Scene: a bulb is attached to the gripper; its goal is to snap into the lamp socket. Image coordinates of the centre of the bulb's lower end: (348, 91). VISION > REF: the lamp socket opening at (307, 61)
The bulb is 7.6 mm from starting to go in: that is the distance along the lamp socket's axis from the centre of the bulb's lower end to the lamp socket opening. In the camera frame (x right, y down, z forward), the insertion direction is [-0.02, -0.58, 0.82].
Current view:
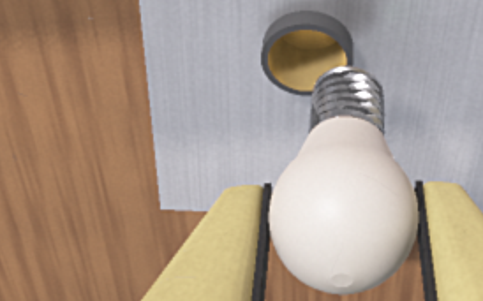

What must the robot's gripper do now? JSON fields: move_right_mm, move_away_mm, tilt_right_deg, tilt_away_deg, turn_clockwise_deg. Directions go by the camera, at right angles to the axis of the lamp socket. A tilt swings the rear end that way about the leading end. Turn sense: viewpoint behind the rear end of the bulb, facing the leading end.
{"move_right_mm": -7.2, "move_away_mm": 0.1, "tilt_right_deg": 1, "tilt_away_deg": -2, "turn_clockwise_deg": 0}

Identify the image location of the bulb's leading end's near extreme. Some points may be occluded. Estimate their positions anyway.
(350, 65)

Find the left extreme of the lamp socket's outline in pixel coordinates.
(267, 59)

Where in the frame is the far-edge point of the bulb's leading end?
(346, 116)

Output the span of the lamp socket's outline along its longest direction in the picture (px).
78 px

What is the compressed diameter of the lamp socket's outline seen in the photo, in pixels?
61 px

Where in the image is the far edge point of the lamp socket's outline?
(306, 90)

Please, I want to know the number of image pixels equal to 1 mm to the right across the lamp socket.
5.8

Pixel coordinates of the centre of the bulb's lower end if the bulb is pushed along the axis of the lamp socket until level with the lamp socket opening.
(348, 62)

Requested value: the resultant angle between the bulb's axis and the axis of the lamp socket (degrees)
2°
